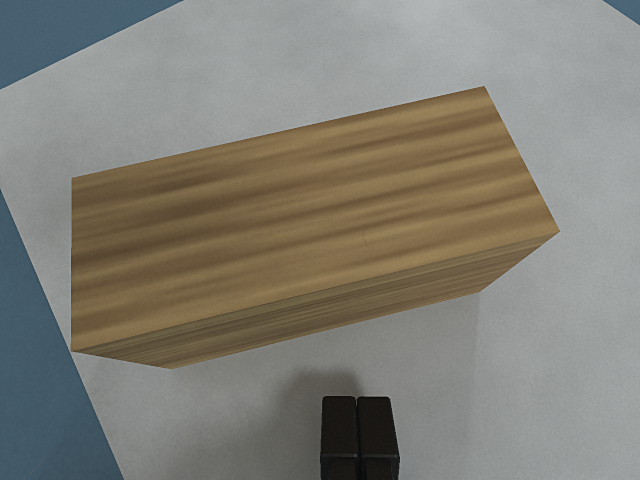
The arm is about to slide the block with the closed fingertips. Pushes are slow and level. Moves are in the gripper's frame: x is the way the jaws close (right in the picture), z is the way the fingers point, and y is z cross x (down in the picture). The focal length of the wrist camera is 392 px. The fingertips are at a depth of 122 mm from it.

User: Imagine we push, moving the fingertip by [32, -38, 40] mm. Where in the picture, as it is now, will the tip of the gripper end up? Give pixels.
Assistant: [439, 256]

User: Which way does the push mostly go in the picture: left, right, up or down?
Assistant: up

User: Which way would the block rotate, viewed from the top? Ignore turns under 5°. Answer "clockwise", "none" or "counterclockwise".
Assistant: counterclockwise
